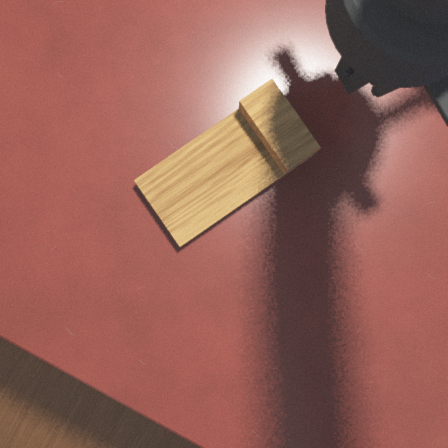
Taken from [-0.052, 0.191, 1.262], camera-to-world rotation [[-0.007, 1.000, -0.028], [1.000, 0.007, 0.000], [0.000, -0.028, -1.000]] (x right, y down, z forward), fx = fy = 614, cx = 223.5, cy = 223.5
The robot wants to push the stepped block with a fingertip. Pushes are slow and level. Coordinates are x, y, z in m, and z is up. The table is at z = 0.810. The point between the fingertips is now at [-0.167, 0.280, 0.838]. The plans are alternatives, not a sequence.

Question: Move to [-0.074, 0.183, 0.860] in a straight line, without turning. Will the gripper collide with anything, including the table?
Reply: Yes.

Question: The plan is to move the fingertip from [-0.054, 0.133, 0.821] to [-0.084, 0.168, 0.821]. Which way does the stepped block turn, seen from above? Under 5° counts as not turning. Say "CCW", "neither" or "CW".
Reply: neither

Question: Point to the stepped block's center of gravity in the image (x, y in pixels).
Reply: [237, 158]
